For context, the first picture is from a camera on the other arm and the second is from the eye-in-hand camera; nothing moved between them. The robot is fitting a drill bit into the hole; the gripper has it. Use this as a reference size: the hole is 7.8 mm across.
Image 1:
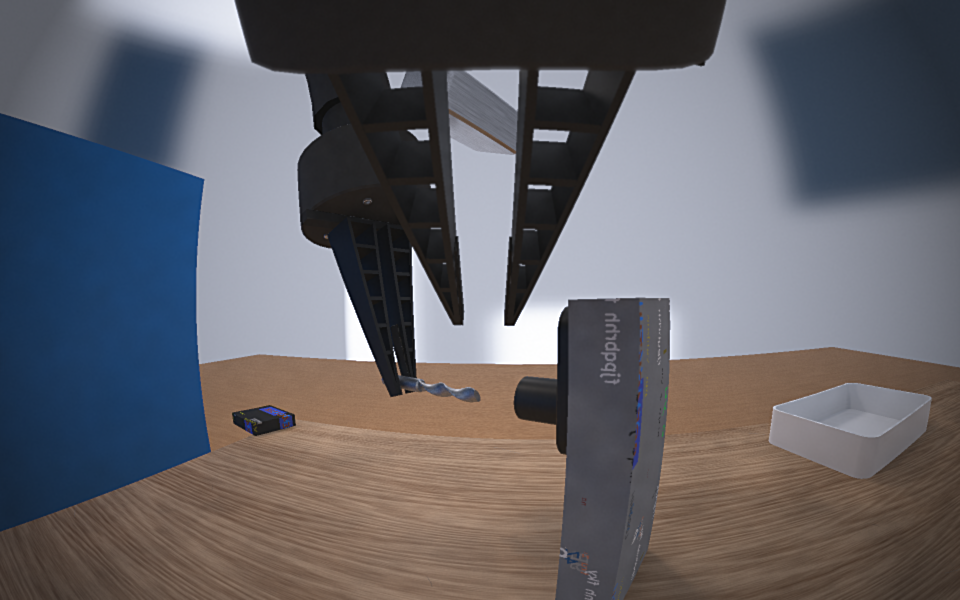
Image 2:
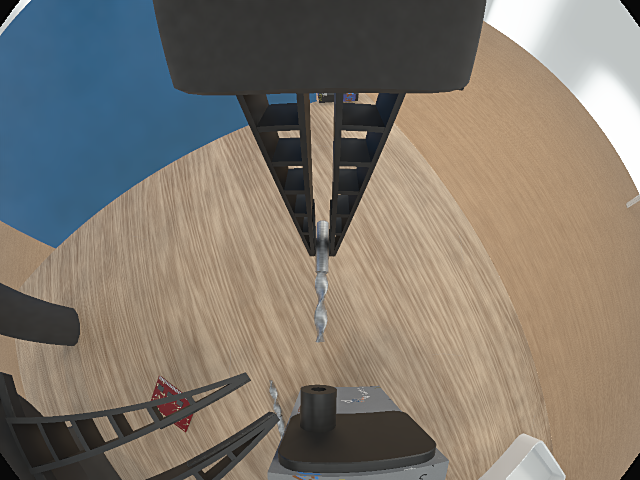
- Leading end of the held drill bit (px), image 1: (477, 395)
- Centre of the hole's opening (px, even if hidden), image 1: (525, 397)
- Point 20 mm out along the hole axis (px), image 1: (486, 392)
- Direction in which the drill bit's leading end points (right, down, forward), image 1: [0.80, -0.02, -0.60]
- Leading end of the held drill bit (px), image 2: (320, 341)
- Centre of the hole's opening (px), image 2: (318, 389)
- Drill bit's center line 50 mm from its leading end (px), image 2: (322, 250)
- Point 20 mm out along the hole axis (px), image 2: (319, 352)
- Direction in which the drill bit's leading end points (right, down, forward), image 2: [-0.02, 0.94, -0.33]
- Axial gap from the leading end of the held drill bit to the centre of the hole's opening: 25.6 mm
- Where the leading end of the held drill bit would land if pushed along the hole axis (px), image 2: (319, 388)
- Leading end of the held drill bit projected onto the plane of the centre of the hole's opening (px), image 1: (525, 403)
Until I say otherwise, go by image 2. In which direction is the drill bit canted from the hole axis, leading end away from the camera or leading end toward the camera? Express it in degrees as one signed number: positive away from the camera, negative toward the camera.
0
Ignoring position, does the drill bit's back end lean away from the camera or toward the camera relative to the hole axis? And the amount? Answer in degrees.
0 degrees
